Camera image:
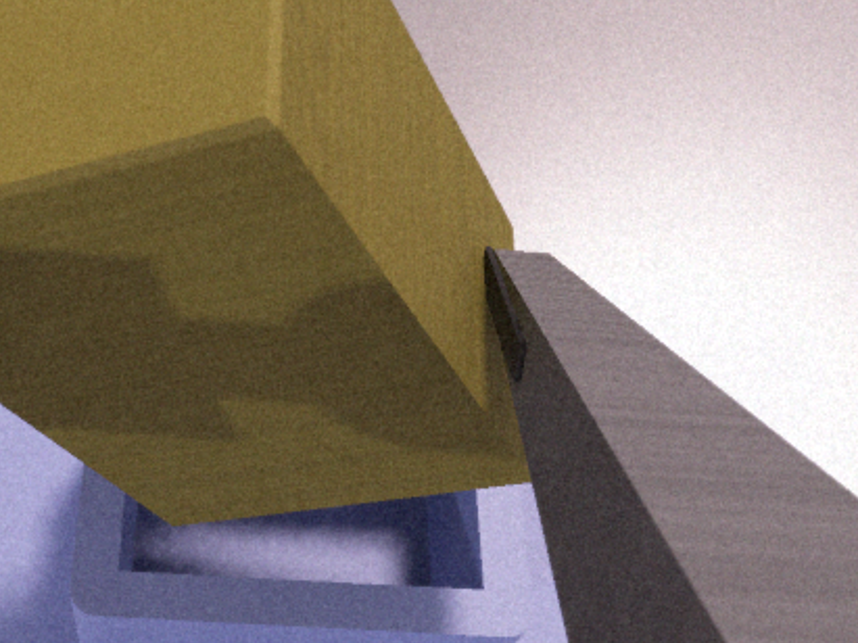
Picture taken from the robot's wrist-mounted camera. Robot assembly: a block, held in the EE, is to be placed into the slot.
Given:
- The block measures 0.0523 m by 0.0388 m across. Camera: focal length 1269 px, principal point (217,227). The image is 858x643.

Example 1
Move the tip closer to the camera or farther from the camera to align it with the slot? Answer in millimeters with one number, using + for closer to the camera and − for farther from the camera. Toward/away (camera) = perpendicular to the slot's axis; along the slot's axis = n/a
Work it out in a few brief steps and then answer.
Tip at (345,379), slot at (301,453)
Gap along the axis ≈ 18.0 mm
Pushed straight in, it lands at (331,432)
Its miss has a component of 27.8 px farther from the camera
Scale that way ≈ 5.89 px/mm
Offset = 27.8 / 5.89 = 4.7 mm
Answer: +4.7

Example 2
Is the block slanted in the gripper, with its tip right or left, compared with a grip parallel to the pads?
Right

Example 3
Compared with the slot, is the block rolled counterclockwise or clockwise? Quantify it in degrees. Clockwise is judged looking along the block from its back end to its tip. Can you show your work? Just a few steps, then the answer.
Across its tip, its midline runs from (190,404) to (518,350)
Matched to the slot, that would run from (189,407) to (518,347)
So it's rolled about 1° clockwise
Answer: 1° clockwise

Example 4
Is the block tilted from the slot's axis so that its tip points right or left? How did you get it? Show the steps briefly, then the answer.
Tip at (345,379)
50 mm back along its center line: (184,196)
If it were straight, that would be at (397,170)
The difference has a component of 202.8 px left
At about 8.81 px/mm, that's 202.8 / 8.81 = 23.0 mm
Its back end leans asin(23.0 / 50) = 27° that way, so its tip points right
Answer: Right

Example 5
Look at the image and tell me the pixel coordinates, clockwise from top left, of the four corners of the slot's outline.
(139,332), (465,349), (484,589), (118,570)

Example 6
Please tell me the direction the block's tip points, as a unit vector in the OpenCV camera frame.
[0.45, 0.51, 0.74]

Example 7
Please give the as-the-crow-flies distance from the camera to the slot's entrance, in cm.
19.9 cm

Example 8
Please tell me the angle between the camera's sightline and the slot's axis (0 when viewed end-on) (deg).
25

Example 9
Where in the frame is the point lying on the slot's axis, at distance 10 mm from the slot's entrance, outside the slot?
(307,425)

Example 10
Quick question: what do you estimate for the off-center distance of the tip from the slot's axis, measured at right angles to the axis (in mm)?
6.1
